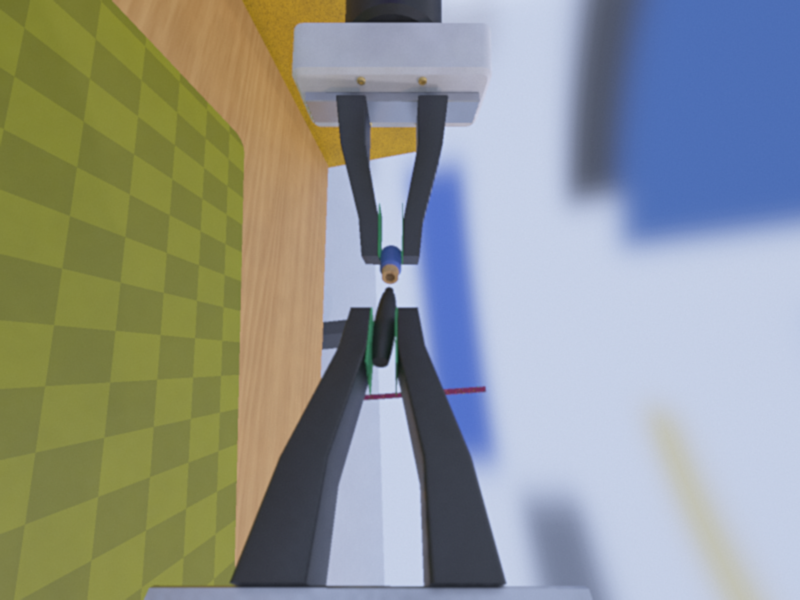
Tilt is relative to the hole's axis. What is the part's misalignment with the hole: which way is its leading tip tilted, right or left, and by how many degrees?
Right, 2 degrees

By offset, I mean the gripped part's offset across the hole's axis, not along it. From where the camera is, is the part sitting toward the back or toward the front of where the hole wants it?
back

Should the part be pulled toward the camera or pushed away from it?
pulled

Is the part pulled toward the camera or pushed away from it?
pushed
